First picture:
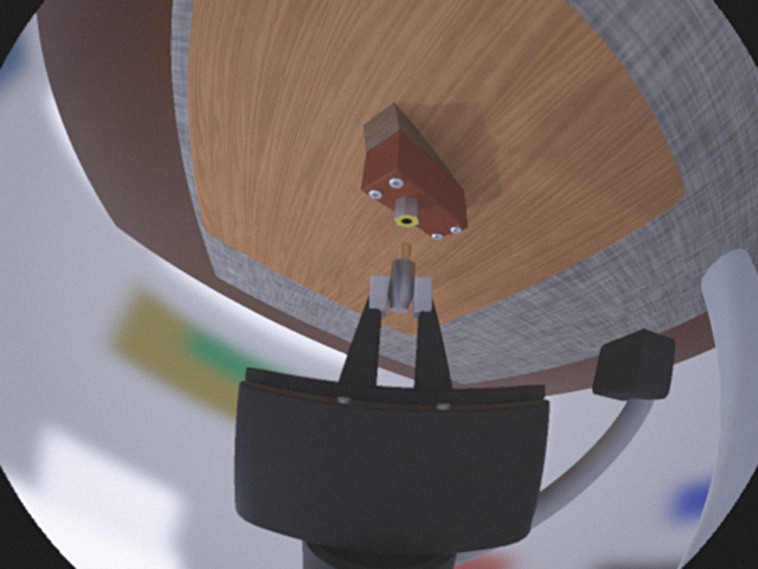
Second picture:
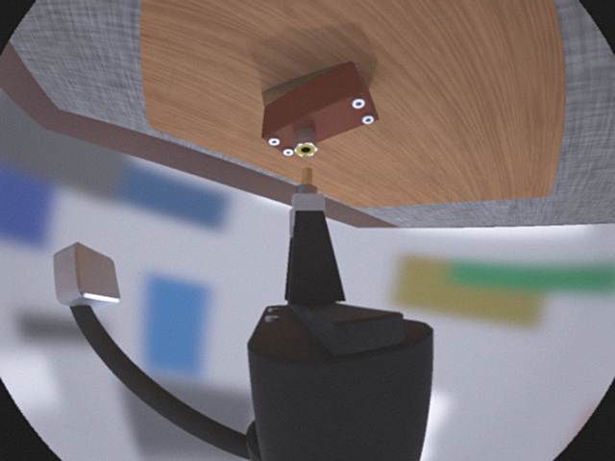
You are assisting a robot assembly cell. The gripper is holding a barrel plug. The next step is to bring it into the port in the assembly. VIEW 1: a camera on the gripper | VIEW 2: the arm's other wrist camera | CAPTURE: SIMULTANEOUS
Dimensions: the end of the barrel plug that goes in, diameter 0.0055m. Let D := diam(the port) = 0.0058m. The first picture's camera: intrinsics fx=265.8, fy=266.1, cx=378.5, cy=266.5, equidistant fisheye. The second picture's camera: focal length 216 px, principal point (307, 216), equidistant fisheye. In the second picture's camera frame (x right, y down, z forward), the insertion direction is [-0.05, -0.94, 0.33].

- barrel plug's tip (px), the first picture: (405, 244)
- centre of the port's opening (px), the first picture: (406, 221)
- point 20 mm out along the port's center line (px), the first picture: (405, 258)
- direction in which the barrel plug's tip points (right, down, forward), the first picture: [0.14, -0.88, 0.46]
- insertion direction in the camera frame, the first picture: [0.08, -0.92, 0.37]
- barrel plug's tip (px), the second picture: (307, 169)
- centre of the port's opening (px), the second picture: (305, 149)
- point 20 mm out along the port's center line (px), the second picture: (307, 181)
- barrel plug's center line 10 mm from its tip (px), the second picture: (306, 186)
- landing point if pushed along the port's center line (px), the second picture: (306, 150)
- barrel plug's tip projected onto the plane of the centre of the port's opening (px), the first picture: (406, 221)
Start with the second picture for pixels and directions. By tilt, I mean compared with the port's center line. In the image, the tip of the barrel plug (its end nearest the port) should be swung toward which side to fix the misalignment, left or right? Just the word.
left
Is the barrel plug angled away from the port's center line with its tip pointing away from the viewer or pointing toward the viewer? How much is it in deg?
2° toward
